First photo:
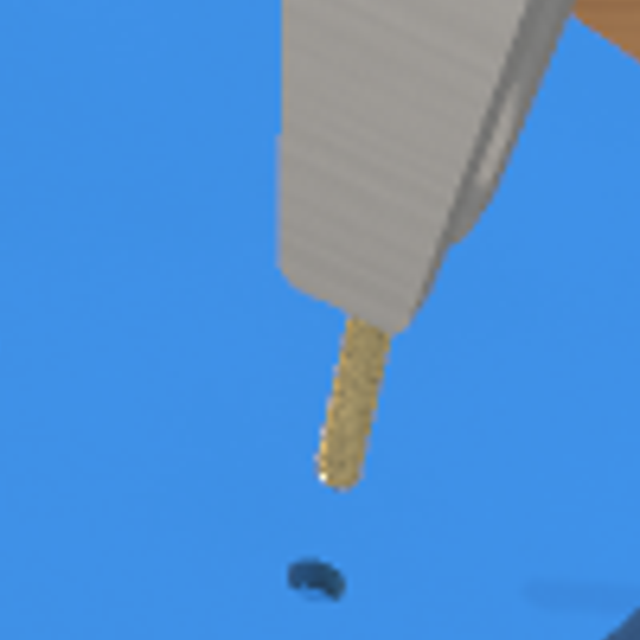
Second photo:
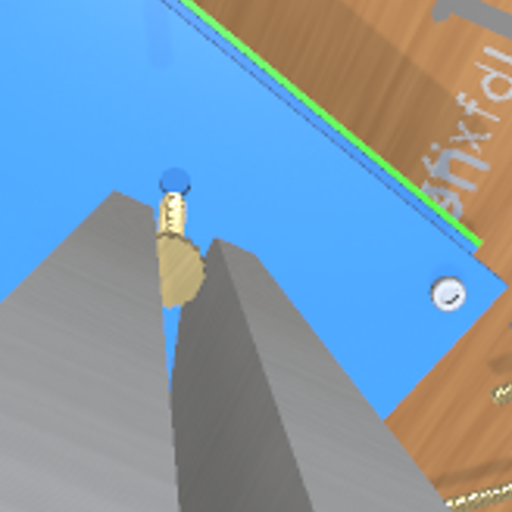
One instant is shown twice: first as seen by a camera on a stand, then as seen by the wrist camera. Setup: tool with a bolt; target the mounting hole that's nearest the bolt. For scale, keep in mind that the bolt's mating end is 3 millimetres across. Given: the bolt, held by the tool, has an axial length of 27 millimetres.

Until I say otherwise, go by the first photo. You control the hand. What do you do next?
It's lined up and straight, so slide it straight in.
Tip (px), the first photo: [337, 475]
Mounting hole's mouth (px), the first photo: [316, 581]
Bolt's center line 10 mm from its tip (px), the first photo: [360, 367]
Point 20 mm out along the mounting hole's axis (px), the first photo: [362, 372]
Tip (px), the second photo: [173, 204]
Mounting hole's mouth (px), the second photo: [175, 182]
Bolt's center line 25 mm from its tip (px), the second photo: [167, 266]
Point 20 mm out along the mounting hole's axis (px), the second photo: [172, 224]
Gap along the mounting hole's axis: 0.0103 m
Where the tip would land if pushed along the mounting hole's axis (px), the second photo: [174, 184]
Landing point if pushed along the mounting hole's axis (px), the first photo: [314, 580]
